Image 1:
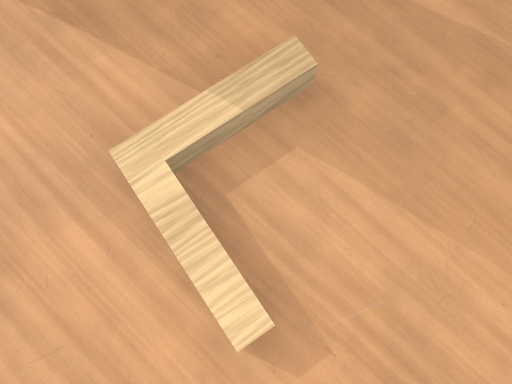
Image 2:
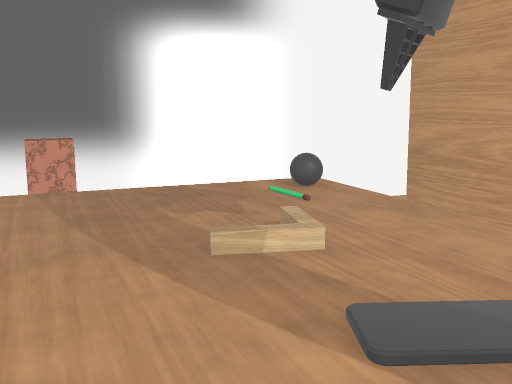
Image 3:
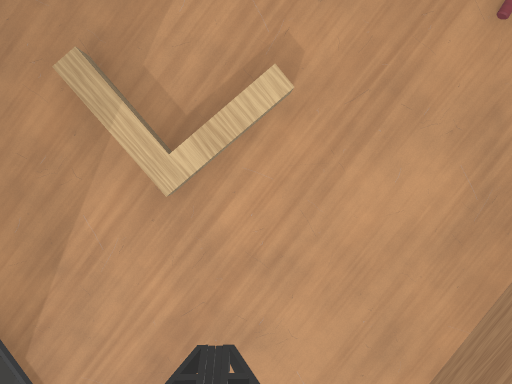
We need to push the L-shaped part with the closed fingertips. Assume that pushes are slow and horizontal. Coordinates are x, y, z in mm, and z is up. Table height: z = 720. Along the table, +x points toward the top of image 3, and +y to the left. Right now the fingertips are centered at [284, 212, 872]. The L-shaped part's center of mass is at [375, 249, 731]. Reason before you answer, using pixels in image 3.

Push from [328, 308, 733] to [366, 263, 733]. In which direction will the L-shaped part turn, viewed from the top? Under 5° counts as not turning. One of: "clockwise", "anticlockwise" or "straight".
Center of mass: [174, 123]
Path: [89, 193] to [154, 138]
Looking along the push, its line passes 1 mm left of the center of mass.
That leaves almost no lever to turn it.
Answer: straight
